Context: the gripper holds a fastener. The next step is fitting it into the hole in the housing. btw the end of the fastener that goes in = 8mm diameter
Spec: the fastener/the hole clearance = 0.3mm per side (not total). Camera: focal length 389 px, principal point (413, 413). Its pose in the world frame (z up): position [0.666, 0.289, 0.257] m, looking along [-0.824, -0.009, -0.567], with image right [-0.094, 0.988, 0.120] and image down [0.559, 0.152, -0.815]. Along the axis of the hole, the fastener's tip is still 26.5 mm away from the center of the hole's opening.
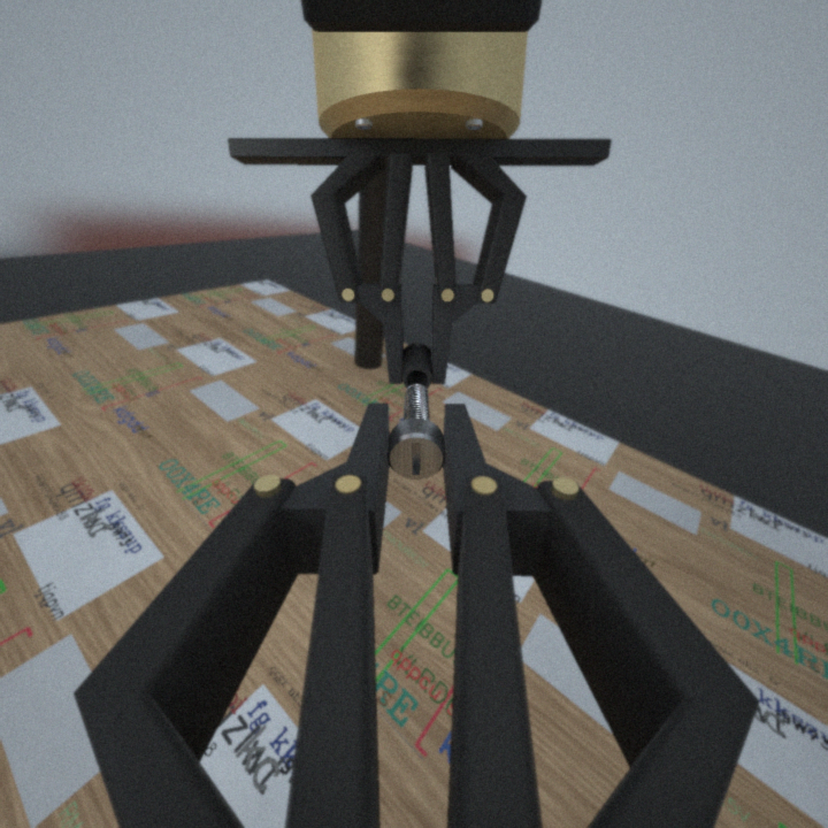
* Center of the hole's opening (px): (417, 379)
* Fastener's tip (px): (416, 393)
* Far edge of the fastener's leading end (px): (416, 403)
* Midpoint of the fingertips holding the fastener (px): (416, 432)
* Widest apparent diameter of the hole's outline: 21 px
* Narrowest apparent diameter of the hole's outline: 19 px
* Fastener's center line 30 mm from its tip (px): (416, 446)
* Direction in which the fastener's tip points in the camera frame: [0.01, -0.52, 0.86]
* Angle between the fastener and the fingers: 0 deg
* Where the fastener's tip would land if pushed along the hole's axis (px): (416, 362)

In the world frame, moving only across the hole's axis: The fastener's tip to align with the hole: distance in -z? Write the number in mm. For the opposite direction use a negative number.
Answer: 7.7

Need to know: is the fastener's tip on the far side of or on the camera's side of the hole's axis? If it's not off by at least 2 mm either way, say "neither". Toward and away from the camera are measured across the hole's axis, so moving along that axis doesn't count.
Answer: Camera's side

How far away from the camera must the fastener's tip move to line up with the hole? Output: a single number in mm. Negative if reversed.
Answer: 7.7

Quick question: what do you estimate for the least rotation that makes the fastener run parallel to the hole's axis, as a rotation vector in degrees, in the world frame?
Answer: [0, 0, 0]

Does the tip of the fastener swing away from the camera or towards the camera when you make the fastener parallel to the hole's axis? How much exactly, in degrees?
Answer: 0 deg

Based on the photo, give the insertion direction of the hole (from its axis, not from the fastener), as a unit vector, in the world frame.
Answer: [-1.00, -0.08, -0.06]

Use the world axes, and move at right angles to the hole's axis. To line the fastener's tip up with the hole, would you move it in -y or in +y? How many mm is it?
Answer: +y, 1.1 mm
